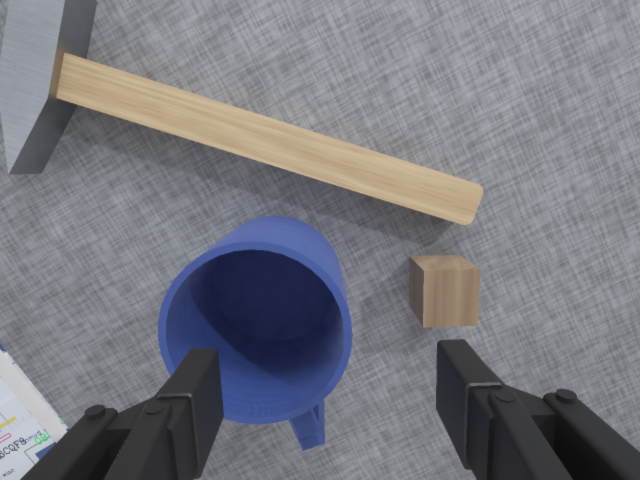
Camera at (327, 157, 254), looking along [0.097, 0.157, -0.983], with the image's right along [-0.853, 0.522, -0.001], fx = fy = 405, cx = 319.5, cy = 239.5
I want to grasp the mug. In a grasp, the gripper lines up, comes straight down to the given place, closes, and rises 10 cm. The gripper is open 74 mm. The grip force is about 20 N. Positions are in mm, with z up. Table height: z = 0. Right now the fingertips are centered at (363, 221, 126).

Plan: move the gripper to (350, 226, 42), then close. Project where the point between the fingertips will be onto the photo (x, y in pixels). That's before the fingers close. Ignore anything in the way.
(351, 295)

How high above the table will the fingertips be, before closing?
42 mm

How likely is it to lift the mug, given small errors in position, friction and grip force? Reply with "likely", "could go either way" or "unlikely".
likely
